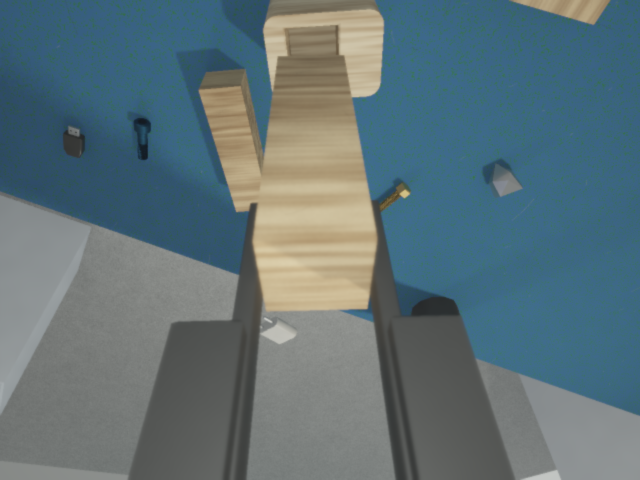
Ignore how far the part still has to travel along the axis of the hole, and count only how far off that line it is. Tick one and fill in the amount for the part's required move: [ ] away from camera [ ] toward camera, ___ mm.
Away from camera, 7.4 mm
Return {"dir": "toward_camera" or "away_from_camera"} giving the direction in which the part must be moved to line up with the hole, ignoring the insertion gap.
{"dir": "away_from_camera"}
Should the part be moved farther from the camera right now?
Yes
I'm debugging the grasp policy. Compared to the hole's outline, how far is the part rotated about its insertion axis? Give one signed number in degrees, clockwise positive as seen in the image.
3°
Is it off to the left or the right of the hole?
left
